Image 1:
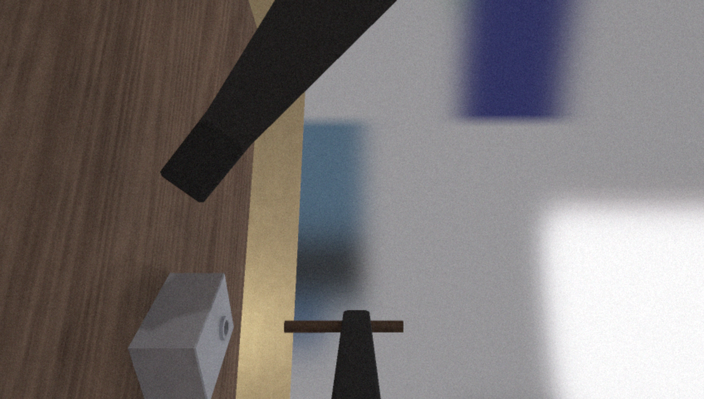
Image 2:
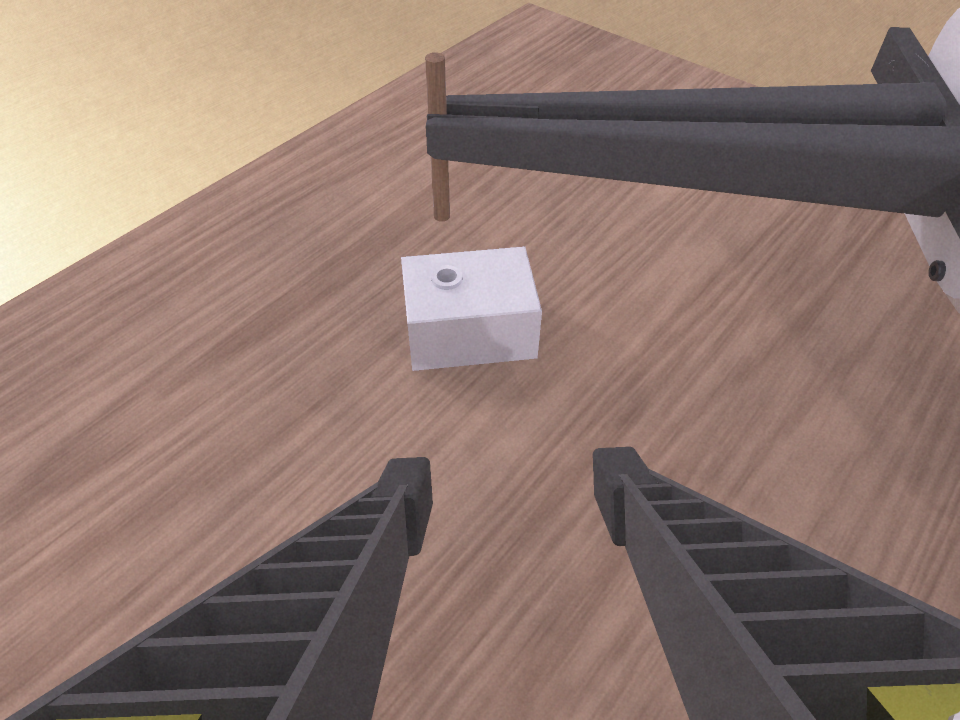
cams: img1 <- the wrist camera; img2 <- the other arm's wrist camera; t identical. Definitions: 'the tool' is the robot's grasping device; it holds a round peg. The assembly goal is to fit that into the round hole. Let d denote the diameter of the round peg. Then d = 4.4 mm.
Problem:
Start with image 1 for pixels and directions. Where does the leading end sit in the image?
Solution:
(284, 326)
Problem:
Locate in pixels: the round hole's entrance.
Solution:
(226, 328)
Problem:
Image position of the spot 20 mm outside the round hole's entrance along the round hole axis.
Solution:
(280, 328)
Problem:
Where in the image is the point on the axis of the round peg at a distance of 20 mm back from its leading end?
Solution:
(338, 326)
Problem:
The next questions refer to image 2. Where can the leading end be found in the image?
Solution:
(442, 216)
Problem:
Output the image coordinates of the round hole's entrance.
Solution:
(446, 275)
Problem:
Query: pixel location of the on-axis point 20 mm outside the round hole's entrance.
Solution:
(444, 220)
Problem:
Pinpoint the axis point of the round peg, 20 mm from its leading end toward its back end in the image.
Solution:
(439, 151)
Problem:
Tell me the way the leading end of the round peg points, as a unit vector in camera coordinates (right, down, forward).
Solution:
[0.00, 0.65, 0.76]
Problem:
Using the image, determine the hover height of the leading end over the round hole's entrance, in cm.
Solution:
2.16
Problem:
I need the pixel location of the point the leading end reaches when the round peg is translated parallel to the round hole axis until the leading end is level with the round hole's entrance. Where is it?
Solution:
(444, 275)
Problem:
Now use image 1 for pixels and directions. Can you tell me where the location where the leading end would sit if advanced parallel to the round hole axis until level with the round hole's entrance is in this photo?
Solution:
(226, 326)
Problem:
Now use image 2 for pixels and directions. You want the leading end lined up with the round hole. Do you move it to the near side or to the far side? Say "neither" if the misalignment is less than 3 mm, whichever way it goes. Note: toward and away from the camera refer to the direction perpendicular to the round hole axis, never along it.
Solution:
neither
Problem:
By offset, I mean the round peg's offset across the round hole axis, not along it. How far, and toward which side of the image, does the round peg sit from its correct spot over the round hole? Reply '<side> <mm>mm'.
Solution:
left 0.6mm
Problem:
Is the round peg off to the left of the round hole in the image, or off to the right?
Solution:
It's off to the left.
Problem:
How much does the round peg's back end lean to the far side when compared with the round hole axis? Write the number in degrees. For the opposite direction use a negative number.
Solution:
0
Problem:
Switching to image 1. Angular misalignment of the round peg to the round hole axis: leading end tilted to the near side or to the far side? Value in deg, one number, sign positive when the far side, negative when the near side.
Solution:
0
